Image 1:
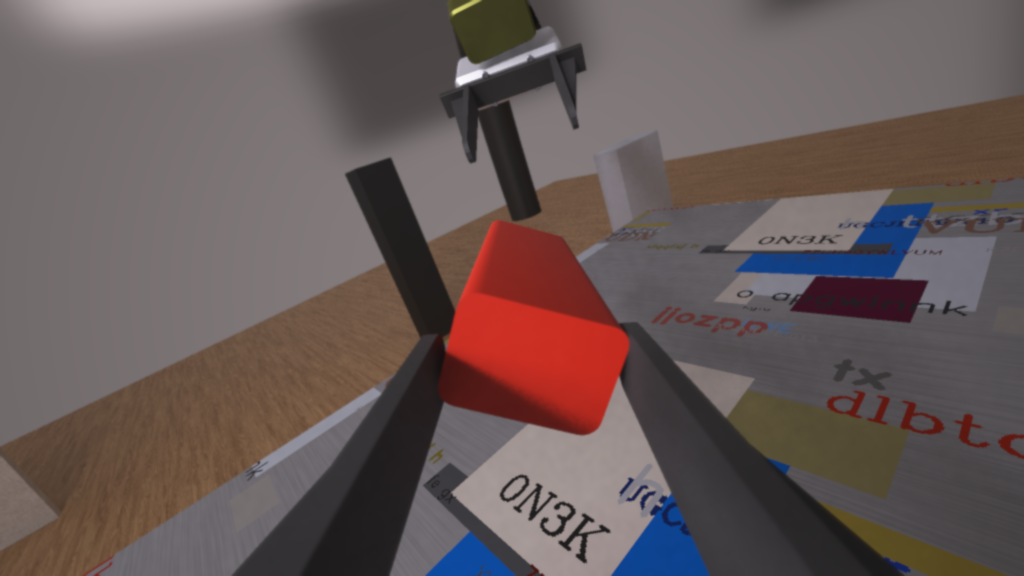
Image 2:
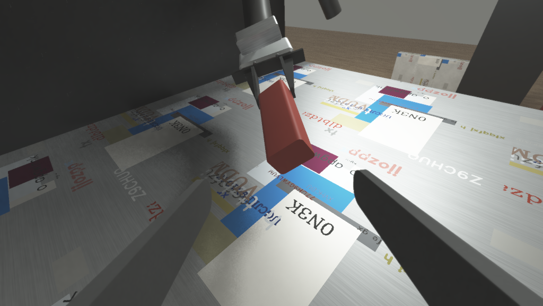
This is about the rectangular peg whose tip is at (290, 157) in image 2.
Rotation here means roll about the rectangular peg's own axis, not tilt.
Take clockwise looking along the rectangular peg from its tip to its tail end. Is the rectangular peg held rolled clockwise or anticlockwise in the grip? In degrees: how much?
Anticlockwise, 19°
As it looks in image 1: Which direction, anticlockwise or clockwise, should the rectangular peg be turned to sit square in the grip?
Anticlockwise
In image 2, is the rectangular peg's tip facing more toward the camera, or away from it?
Toward
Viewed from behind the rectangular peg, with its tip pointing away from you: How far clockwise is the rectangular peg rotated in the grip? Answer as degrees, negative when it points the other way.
+19
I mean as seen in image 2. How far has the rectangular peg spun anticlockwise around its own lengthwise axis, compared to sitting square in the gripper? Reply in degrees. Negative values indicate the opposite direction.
+19
